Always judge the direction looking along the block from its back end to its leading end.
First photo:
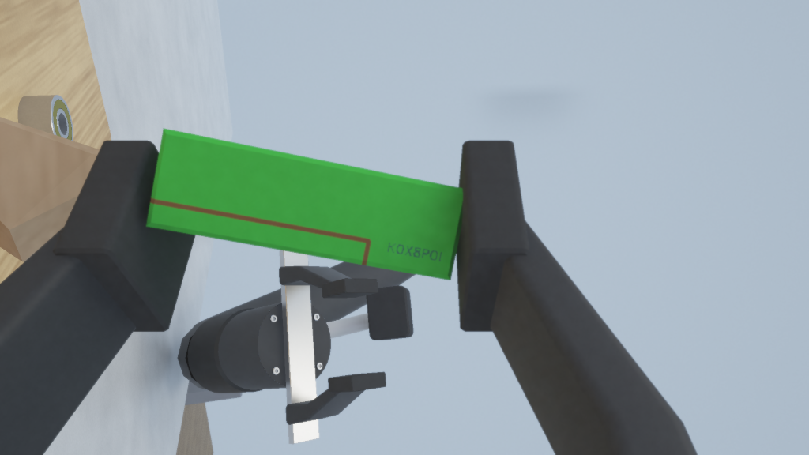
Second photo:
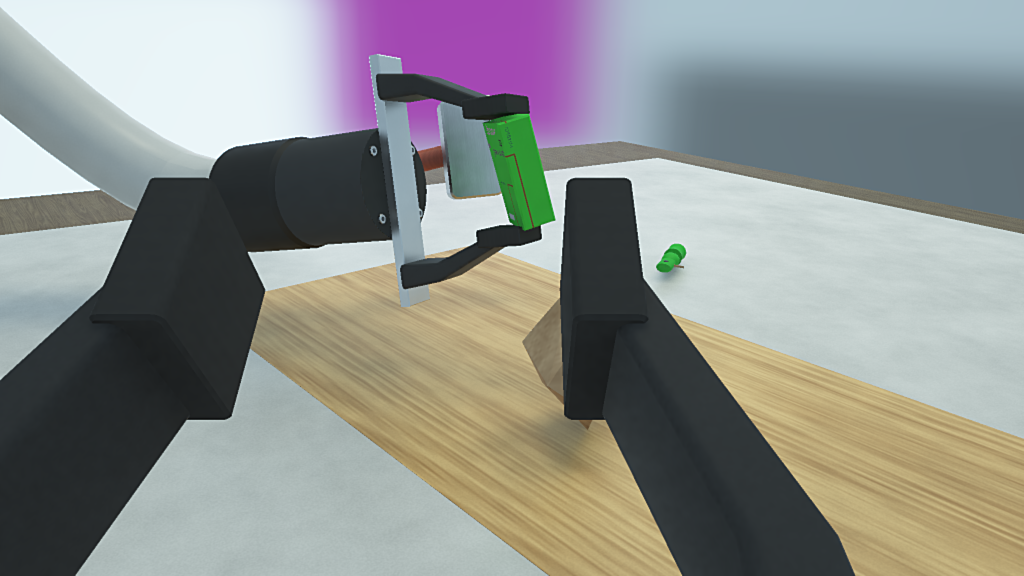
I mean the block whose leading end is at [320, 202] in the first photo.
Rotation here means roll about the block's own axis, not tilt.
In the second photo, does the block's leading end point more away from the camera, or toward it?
toward
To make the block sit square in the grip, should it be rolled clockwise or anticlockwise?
anticlockwise
